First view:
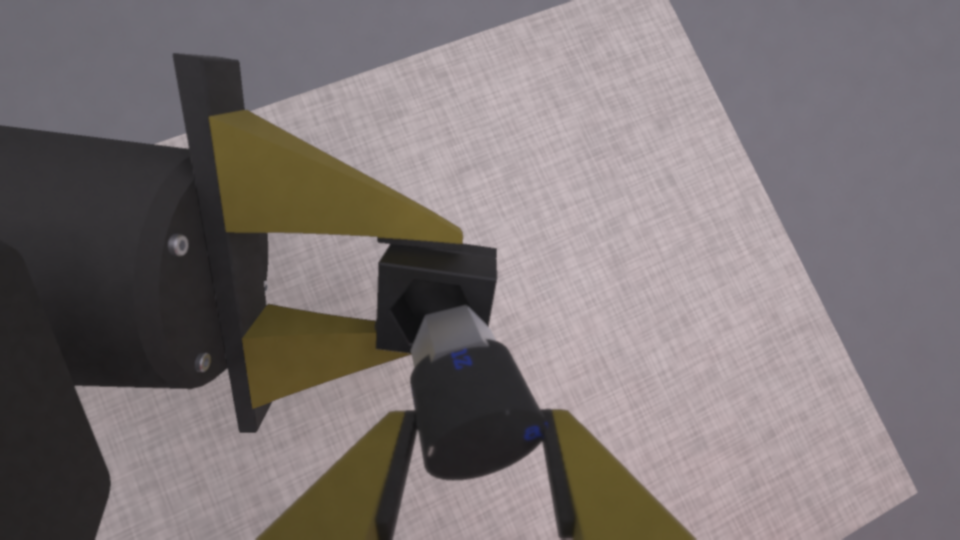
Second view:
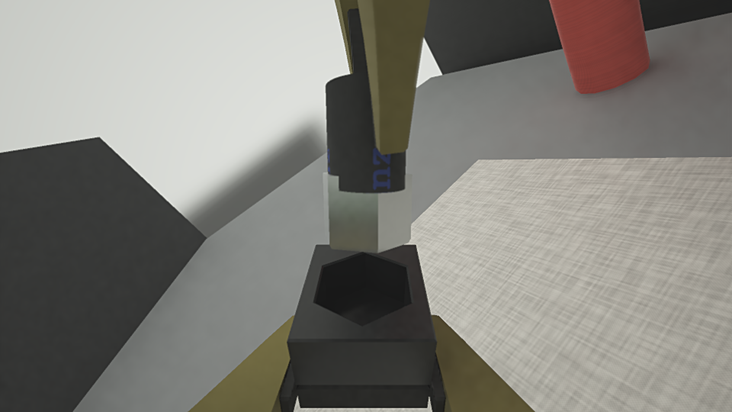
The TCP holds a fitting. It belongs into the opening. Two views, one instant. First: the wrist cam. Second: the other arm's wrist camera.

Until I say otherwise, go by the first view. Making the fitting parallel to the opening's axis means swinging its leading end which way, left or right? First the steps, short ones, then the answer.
Leading end at (450, 337)
30 mm back along its center line: (481, 426)
If it were straight, that would be at (436, 426)
The difference has a component of 44.9 px right
At about 5.03 px/mm, that's 44.9 / 5.03 = 8.9 mm
Its tail end leans asin(8.9 / 30) = 17° that way, so its leading end points left
=> right

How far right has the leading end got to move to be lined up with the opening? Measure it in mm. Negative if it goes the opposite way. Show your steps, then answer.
Leading end at (450, 337), opening at (433, 316)
Gap along the axis ≈ 8.3 mm
Pushed straight in, it lands at (453, 320)
Its miss has a component of 20.6 px right
Scale that way ≈ 3.55 px/mm
Offset = 20.6 / 3.55 = 5.8 mm
=> -5.8

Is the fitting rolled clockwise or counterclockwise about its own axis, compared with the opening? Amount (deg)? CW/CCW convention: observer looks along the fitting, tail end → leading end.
counterclockwise, 15°
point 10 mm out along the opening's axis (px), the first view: (428, 337)
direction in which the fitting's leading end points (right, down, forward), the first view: [-0.29, -0.46, 0.84]
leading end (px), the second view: (366, 239)
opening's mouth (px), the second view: (364, 282)
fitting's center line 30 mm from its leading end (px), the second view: (365, 109)
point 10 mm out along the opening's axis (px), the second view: (363, 247)
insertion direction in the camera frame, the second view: [0.00, 0.88, 0.47]
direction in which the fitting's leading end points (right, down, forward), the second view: [0.00, 0.98, 0.19]
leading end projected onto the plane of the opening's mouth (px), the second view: (366, 266)
